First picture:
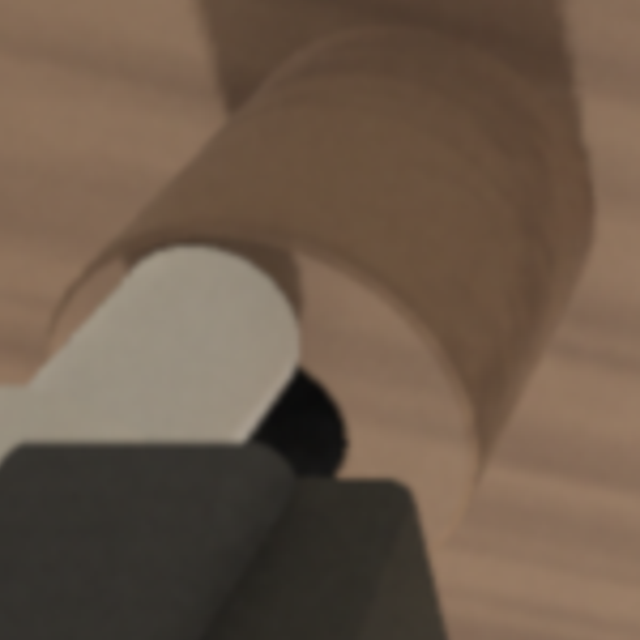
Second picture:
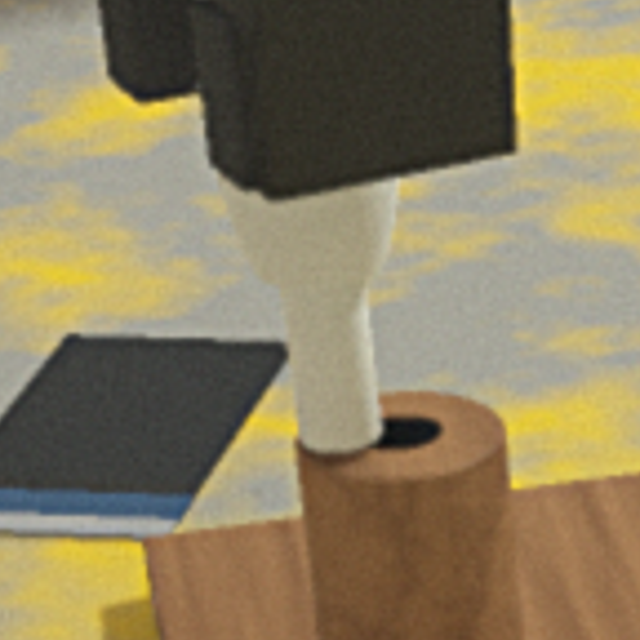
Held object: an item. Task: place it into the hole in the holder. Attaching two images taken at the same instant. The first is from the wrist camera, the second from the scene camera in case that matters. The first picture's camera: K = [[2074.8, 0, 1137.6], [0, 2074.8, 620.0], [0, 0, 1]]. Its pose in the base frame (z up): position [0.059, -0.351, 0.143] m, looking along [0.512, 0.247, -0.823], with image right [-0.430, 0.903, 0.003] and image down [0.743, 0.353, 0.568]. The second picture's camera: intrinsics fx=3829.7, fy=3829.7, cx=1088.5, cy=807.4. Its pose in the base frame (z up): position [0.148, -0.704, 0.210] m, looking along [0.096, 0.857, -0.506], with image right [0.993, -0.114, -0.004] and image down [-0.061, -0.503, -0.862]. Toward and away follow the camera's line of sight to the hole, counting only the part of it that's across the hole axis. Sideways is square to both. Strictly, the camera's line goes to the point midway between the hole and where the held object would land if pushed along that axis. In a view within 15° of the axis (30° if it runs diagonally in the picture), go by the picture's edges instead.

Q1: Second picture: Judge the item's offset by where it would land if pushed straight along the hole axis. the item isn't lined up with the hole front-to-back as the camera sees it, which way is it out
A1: forward, toward the camera
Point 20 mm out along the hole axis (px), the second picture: (379, 235)
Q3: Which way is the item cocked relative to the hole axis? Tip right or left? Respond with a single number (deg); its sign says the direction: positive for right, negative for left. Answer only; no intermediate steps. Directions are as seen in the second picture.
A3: 0
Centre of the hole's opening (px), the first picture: (259, 425)
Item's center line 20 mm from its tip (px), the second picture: (316, 236)
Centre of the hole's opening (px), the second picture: (400, 432)
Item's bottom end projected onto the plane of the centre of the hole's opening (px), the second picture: (342, 447)
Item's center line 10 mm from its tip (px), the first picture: (125, 431)
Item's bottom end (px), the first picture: (214, 323)
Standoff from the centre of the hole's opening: 1.3 mm
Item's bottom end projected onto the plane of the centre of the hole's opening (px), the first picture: (224, 310)
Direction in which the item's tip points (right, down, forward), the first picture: [-0.01, -0.56, 0.83]
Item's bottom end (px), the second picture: (340, 435)
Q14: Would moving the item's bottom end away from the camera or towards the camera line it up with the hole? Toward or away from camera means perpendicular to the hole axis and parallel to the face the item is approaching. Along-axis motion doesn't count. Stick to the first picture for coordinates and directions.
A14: Away
